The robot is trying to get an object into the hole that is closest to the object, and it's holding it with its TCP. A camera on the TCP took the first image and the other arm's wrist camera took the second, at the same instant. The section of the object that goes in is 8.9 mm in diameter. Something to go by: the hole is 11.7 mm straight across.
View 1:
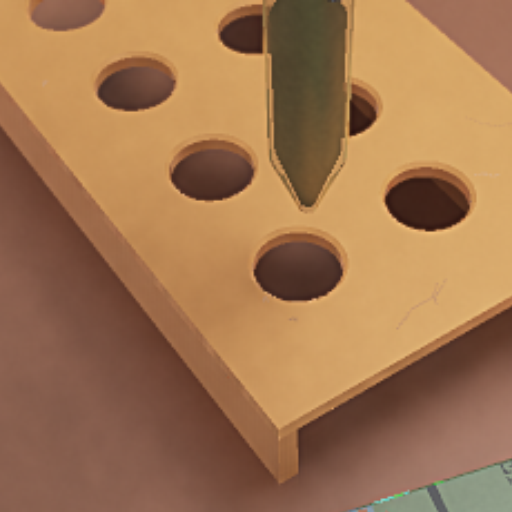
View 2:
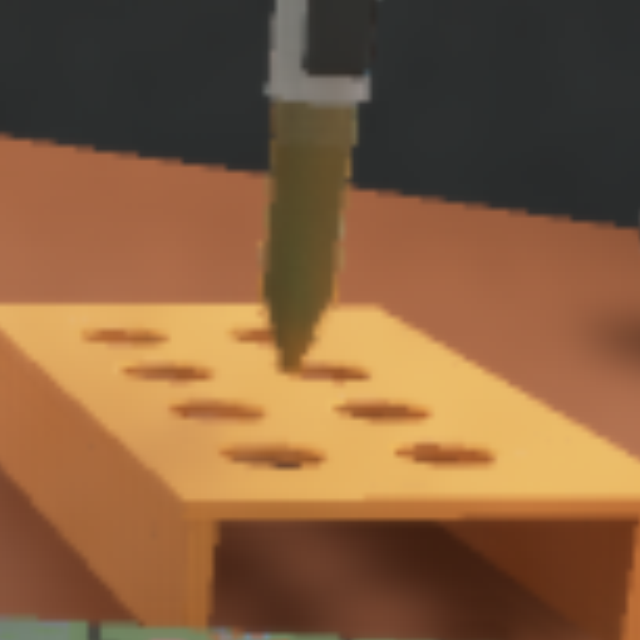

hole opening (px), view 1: (298, 263)
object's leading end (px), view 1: (307, 206)
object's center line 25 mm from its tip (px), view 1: (308, 12)
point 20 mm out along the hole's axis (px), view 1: (297, 135)
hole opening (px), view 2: (271, 453)
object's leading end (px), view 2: (289, 372)
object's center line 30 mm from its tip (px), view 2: (316, 99)
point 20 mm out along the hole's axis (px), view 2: (288, 277)
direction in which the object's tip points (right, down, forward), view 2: [-0.04, 0.94, 0.34]
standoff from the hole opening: 9 mm
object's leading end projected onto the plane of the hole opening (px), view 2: (281, 454)
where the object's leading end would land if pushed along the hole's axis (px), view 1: (307, 261)
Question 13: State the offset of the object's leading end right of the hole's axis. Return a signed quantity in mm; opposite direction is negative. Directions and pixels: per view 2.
1
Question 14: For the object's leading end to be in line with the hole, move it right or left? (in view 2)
left
